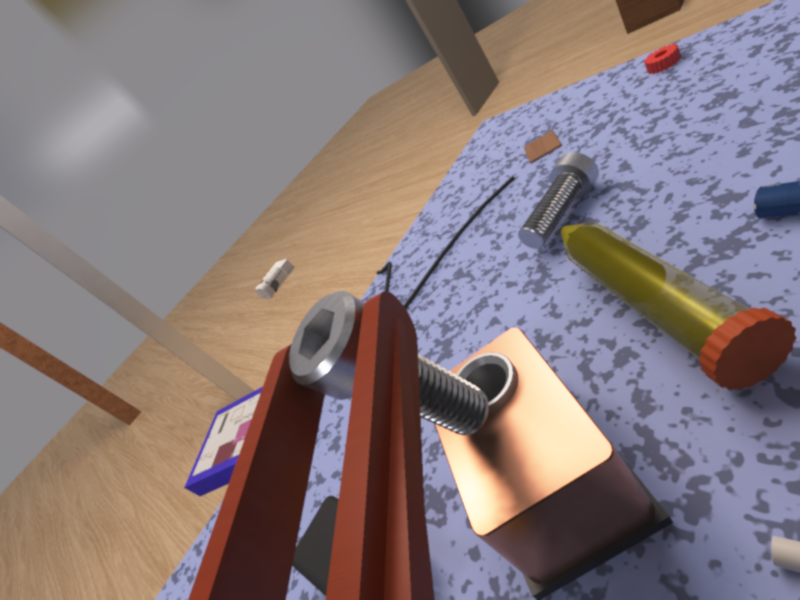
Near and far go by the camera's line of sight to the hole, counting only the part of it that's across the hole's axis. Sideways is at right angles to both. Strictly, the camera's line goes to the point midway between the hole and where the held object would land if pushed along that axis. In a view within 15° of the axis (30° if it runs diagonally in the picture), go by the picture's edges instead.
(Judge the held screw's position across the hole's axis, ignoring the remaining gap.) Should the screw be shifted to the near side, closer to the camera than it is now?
No
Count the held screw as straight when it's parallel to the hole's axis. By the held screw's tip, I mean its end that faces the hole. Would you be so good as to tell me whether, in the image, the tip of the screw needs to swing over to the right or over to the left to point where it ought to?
It needs to swing 13° over to the left.
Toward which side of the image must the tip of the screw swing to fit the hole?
Left
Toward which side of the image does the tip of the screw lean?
Right
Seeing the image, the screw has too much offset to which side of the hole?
The left
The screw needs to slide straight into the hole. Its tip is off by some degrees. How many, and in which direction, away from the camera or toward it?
5 degrees, away from the camera.
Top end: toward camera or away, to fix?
away
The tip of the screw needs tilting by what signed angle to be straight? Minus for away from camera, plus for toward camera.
+5°
